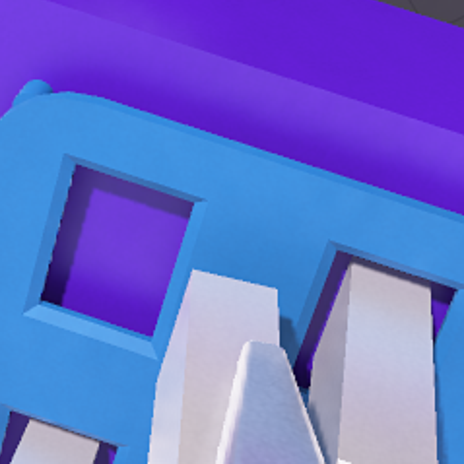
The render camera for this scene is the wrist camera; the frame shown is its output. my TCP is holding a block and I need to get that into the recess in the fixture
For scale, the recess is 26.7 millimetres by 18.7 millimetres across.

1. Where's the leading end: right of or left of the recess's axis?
Right
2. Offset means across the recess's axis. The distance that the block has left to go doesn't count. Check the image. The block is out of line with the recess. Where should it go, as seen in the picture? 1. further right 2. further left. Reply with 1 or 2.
2
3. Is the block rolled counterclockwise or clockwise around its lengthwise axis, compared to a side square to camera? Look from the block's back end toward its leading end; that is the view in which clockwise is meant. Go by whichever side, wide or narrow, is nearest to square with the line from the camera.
Clockwise
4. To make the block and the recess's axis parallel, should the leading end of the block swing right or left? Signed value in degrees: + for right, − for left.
8
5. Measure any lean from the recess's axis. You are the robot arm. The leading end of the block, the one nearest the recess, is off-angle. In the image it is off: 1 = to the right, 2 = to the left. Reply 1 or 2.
2
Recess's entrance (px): (112, 259)
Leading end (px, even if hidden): (216, 332)
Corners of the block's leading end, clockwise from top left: (197, 271), (269, 288), (234, 389), (164, 373)
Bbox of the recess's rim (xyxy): [36, 167, 193, 346]
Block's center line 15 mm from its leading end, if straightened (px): (197, 408)
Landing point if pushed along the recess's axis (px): (225, 295)
